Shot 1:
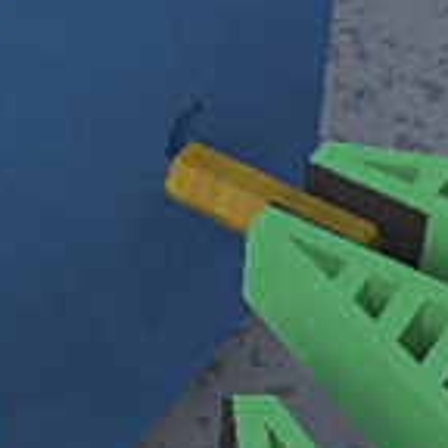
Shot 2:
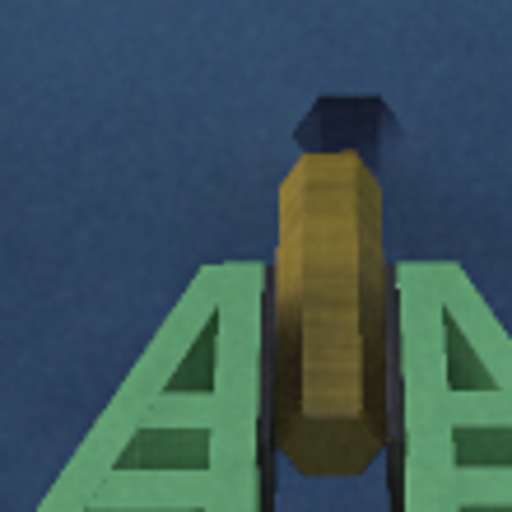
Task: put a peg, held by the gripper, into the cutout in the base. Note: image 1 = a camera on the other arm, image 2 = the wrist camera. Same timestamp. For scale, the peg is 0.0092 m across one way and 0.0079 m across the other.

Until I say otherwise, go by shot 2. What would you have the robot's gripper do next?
Shift the peg 1.8 mm to the right and 5.4 mm toward the viewer. Then slide it straight in.

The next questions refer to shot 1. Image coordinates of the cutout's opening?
(186, 132)

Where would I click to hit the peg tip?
(179, 168)

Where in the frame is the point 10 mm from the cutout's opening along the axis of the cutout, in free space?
(246, 161)

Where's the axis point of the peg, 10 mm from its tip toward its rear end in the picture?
(238, 196)

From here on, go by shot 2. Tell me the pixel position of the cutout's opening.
(350, 135)

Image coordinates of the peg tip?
(330, 182)

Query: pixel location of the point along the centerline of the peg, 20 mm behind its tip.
(330, 347)

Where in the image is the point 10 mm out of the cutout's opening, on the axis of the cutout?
(350, 212)

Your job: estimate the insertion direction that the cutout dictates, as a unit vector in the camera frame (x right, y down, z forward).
[0.00, -0.50, 0.87]

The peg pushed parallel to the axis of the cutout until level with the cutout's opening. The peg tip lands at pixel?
(330, 180)

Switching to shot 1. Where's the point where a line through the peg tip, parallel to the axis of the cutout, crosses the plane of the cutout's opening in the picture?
(178, 168)

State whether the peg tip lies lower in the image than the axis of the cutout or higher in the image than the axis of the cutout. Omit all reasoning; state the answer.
Lower

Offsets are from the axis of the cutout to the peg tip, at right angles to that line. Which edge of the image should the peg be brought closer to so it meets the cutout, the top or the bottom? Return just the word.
top
